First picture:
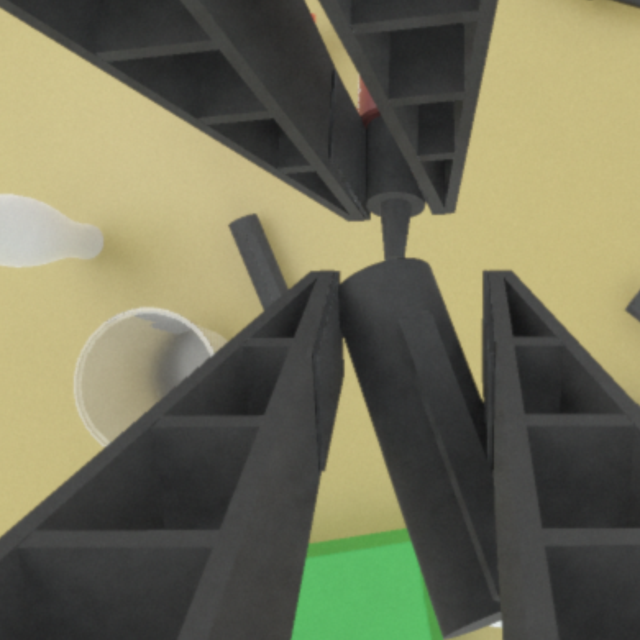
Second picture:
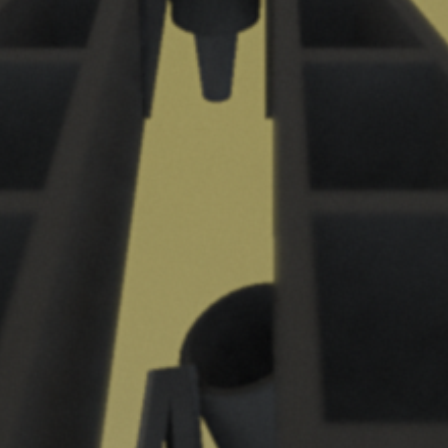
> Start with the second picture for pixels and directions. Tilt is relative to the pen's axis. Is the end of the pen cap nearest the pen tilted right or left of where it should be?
left

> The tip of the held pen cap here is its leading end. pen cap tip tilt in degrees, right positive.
-19.6

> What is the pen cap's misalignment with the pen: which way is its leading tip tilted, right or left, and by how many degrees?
Left, 19.6 degrees

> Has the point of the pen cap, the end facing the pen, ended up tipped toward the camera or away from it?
Toward the camera

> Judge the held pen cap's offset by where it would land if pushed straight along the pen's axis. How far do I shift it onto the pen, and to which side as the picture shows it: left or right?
2.8 mm to the left

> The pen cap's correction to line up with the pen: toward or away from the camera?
Away
